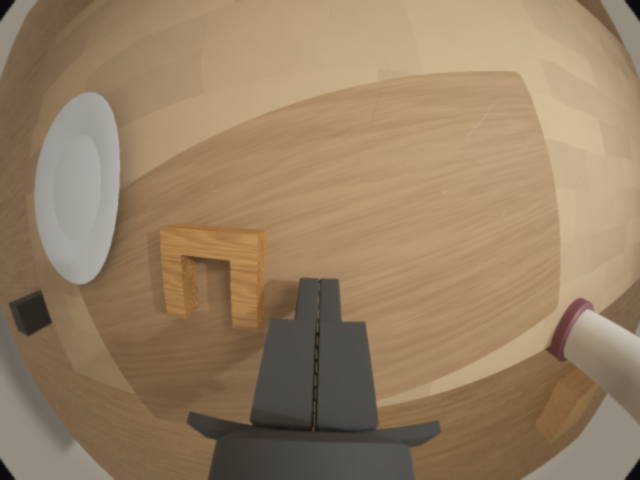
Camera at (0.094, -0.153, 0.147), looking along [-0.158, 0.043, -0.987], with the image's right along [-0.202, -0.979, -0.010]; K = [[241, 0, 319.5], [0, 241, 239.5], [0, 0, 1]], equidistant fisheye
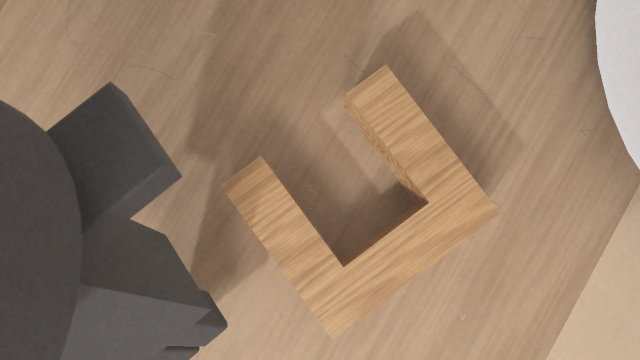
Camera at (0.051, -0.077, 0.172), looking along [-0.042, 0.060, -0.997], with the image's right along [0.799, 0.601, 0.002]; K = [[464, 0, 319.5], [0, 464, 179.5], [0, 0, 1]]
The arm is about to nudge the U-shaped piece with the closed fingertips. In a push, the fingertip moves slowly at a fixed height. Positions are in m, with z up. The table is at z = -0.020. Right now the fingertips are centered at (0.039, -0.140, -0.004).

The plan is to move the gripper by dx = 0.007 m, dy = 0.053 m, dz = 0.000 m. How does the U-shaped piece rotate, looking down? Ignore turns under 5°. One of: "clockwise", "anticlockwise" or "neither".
clockwise

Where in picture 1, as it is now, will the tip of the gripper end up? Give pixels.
(242, 290)

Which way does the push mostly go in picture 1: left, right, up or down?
left
